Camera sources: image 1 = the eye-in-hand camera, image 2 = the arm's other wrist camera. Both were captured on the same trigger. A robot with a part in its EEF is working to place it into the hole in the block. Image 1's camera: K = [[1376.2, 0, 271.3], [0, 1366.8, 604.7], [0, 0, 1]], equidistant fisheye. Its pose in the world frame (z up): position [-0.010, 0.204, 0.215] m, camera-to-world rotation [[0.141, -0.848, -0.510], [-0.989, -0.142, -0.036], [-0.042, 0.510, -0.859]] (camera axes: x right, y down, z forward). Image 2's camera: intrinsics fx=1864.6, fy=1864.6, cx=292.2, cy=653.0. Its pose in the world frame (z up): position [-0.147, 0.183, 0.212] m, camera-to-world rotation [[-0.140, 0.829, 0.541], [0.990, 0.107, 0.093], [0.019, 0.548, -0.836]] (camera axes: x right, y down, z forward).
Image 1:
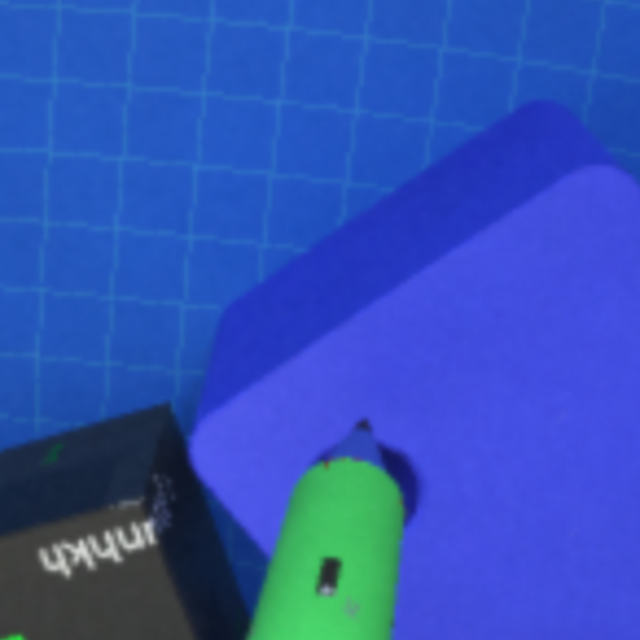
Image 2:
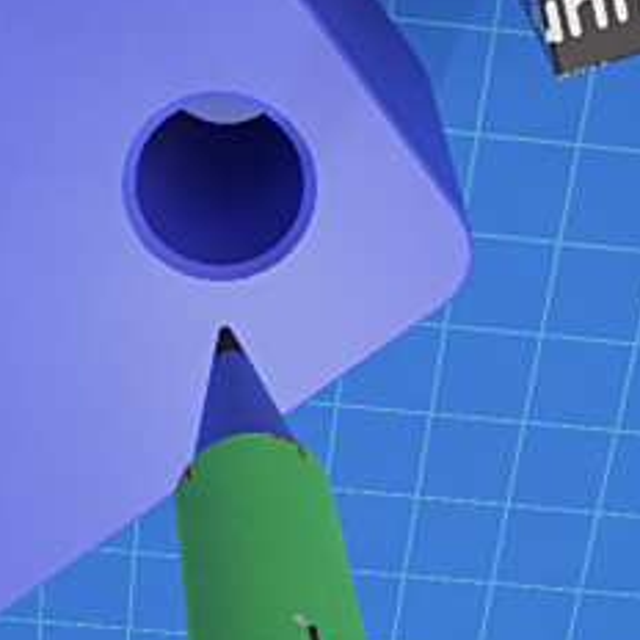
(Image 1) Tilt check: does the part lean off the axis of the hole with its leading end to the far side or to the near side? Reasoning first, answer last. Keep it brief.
If it were straight, the part would be seen about 23° from end-on
It's seen about 20° from end-on
Its rear end leans 23 - 20 = 3° to the near side, so its leading end points to the far side
Answer: Far side
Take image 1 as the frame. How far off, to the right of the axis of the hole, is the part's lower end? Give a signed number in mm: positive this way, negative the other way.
0.6
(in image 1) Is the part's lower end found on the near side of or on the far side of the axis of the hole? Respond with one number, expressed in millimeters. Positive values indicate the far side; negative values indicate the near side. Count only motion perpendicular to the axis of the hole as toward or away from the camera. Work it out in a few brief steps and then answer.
Image 1: leading end at (364, 423), hole at (363, 498)
Image 2: leading end at (225, 331), hole at (219, 189)
Let g be the gap along the axis, d the offset away from image 1's camera, and s the offset to the right in image 1
s ≈ 0.6 mm
In image 1 it looks -9.7 mm out along the axis: 0.44 g + 0.9 d = -9.7
In image 2 it looks 12.7 mm out along the axis: 0.33 g - 0.94 d + 0.12 s = 12.7
Solving: g = 3.2 mm, d = -12.3 mm
Answer: -12.3
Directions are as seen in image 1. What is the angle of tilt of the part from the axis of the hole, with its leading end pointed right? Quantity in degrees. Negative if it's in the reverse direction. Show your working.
Leading end at (364, 423)
50 mm back along its center line: (329, 596)
If it were straight, that would be at (373, 626)
The difference has a component of 42.3 px left
At about 10.46 px/mm, that's 42.3 / 10.46 = 4.0 mm
Its rear end leans asin(4.0 / 50) = 5° that way, so its leading end points right
Answer: 5
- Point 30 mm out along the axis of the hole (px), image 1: (367, 612)
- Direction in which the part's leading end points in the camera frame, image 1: [0.13, -0.45, 0.88]
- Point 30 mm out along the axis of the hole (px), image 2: (214, 322)
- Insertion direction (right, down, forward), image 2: [-0.02, -0.55, 0.84]
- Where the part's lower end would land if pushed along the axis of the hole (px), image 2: (225, 318)
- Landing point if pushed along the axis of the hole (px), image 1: (363, 413)
